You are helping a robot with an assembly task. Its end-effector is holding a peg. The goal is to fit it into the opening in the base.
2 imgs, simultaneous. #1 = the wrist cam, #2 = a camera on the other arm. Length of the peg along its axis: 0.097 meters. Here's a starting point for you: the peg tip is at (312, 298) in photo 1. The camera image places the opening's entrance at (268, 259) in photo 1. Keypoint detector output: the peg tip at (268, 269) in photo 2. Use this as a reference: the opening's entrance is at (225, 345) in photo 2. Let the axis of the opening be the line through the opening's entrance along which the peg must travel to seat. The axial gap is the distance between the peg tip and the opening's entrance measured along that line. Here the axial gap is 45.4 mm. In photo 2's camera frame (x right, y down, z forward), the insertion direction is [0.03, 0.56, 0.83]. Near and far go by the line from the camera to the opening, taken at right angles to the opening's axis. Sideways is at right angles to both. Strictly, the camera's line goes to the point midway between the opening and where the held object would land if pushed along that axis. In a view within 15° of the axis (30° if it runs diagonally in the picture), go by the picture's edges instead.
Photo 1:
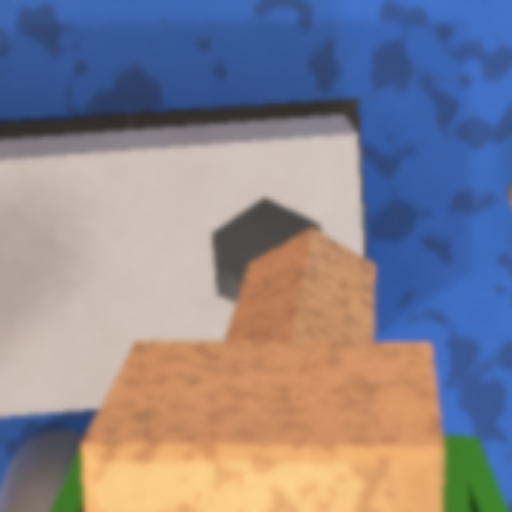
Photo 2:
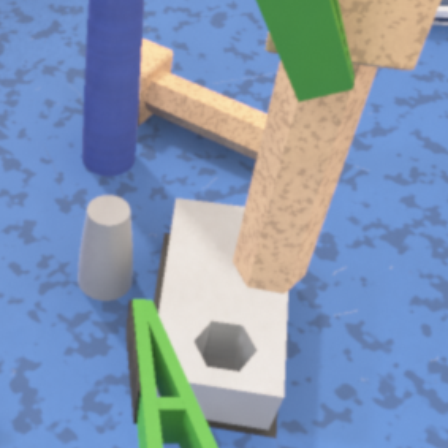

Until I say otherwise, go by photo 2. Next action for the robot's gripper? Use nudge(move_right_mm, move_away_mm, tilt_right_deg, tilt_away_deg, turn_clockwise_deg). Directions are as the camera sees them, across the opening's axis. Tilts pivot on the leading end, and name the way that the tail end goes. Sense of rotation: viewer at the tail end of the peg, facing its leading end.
nudge(-4.9, 2.9, 1, -6, -3)
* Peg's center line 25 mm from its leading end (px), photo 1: (304, 351)
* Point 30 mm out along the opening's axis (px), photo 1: (279, 305)
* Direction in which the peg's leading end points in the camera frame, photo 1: [0.03, -0.33, 0.94]
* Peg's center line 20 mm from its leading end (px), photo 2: (285, 211)
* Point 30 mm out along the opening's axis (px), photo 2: (241, 289)
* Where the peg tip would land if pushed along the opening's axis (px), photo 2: (238, 358)
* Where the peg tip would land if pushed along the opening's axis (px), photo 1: (290, 230)
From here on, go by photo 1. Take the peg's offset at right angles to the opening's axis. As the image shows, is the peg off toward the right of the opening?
Yes
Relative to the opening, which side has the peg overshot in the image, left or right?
Right
